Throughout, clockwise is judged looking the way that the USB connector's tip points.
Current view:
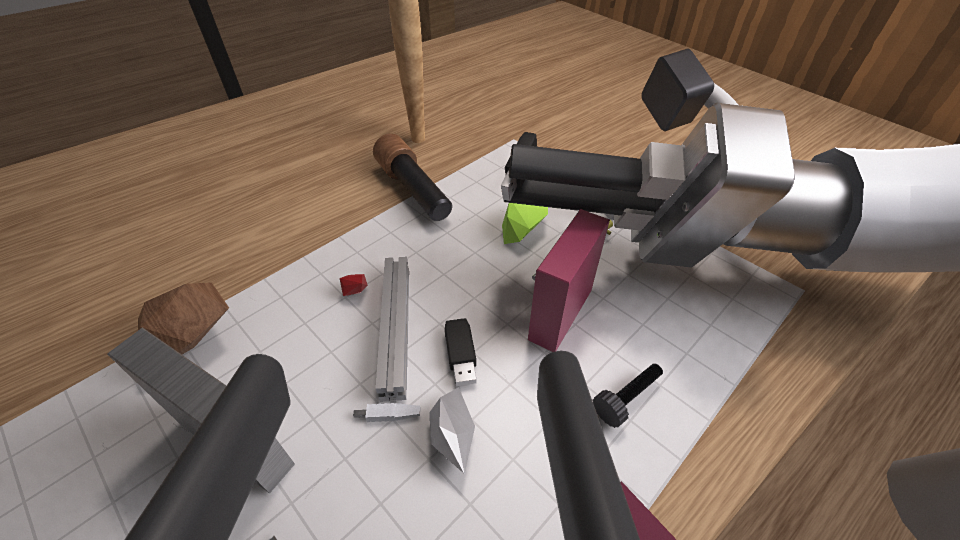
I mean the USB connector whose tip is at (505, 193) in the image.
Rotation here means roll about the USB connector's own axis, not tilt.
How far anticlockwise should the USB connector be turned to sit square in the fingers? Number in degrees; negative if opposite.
15.4
